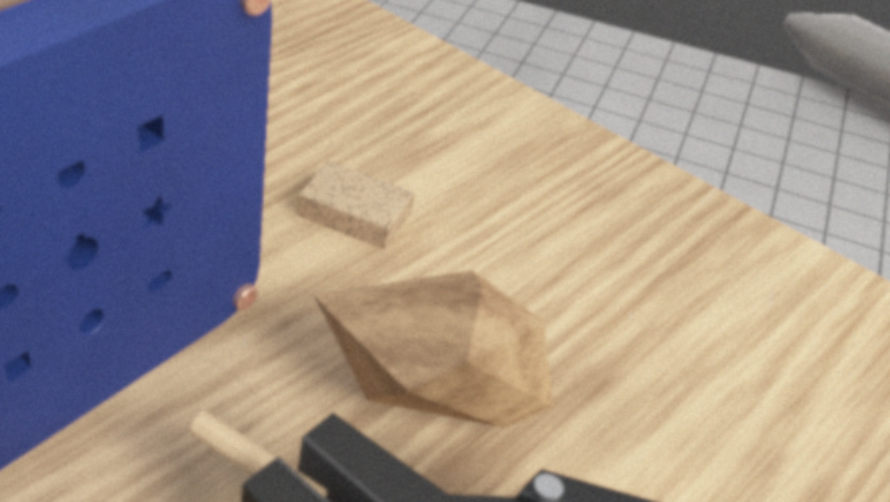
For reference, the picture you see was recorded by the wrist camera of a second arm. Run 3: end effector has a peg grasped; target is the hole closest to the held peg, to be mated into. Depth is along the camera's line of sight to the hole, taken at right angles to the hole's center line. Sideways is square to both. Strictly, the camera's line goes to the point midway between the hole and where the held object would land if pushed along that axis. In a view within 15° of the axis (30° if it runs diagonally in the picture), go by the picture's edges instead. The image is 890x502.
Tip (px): [199, 423]
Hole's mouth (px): [92, 322]
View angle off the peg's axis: 64.9°
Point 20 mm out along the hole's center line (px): [154, 378]
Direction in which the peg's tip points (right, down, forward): [-0.78, -0.45, 0.44]
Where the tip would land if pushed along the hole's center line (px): [91, 325]
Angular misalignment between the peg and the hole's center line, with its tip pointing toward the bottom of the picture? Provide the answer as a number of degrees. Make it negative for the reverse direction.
+7.6
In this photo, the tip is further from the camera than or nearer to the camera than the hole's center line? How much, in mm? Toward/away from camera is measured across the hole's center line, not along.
Further, 0.5 mm
